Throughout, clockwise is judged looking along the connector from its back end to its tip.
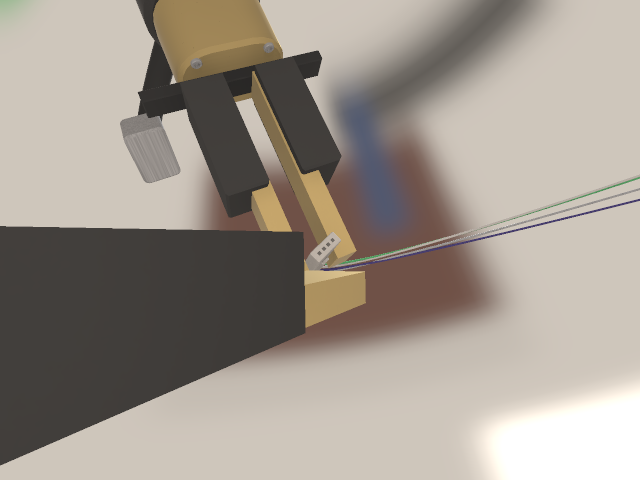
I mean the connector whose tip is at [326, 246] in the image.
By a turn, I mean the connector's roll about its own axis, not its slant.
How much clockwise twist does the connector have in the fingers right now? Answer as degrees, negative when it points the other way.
+22
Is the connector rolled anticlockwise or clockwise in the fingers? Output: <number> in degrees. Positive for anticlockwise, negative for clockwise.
-22
